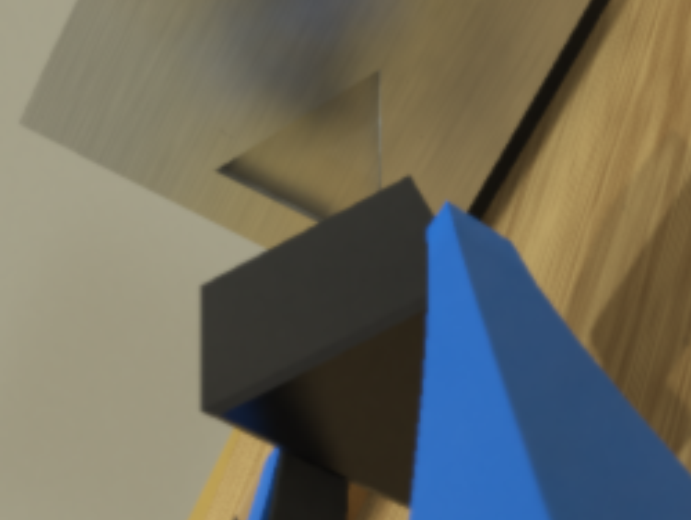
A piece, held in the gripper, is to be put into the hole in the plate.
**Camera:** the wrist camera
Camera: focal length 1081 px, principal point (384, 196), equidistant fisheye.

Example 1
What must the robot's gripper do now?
Tilt the piece's tail end 4° left and 2° towards the camera, pivoting on its leading end. Turn it 4° counterclockwise, as seen from its tail end. Then push it straight in.
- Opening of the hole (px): (325, 166)
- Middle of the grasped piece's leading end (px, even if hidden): (334, 282)
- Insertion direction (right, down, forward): [-0.08, -0.29, 0.96]
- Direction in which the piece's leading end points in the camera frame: [-0.16, -0.32, 0.94]
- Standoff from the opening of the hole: 7.36 cm
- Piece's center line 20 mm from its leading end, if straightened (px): (339, 331)
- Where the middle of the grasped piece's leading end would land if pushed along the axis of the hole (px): (324, 168)
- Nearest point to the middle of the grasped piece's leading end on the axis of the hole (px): (336, 280)
